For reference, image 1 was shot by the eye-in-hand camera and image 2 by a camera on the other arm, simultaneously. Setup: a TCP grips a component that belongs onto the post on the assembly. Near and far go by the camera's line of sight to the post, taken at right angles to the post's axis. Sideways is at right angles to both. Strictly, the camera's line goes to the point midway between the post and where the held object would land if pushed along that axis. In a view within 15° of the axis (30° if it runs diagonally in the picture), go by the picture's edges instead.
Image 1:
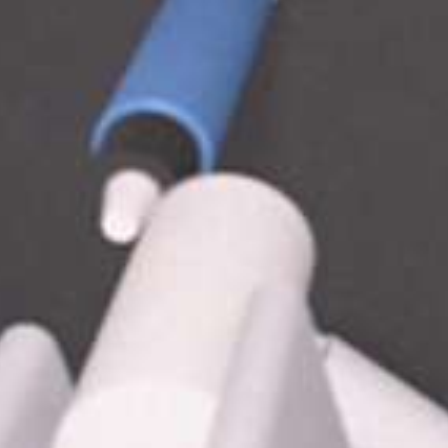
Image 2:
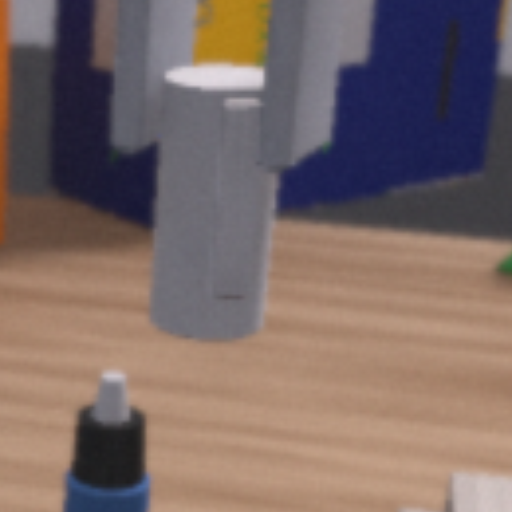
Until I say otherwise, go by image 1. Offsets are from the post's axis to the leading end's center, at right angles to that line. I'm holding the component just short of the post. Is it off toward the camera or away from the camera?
It's off toward the camera.

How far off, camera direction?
7.1 mm too close to the camera.

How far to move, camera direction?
7.1 mm away from the camera.

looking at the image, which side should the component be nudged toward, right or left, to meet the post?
left

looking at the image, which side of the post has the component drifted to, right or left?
right
